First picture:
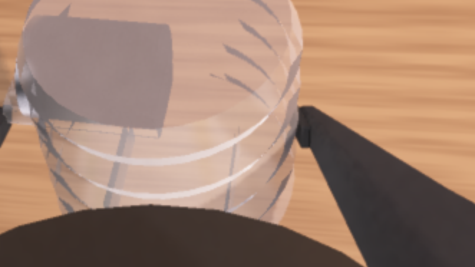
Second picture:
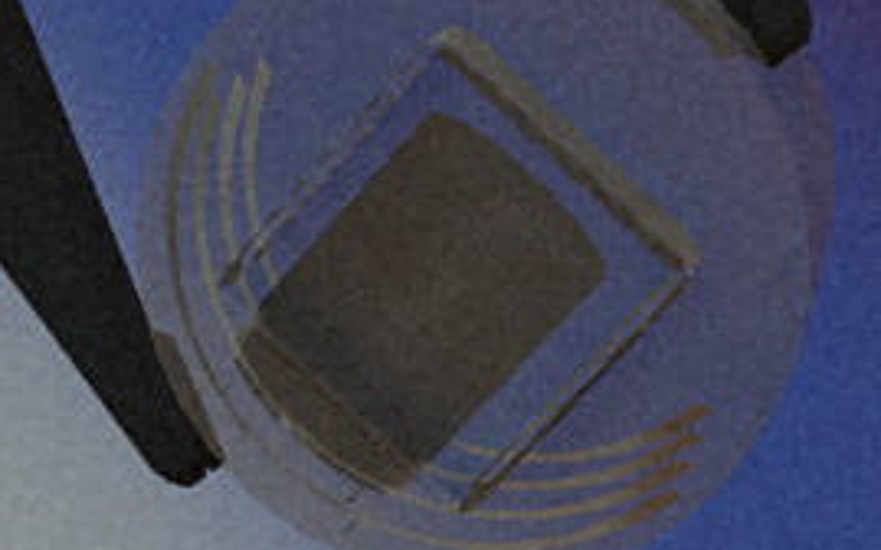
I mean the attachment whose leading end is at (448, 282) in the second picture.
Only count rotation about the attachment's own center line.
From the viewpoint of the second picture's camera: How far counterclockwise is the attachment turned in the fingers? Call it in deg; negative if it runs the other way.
10.9
